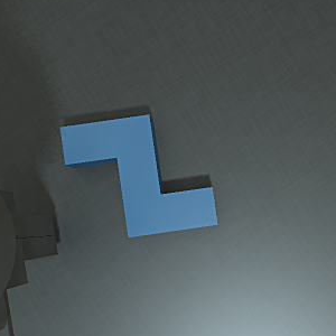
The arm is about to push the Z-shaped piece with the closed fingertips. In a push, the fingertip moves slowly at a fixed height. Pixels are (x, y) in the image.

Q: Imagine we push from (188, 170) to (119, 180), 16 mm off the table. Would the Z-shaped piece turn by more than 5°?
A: No
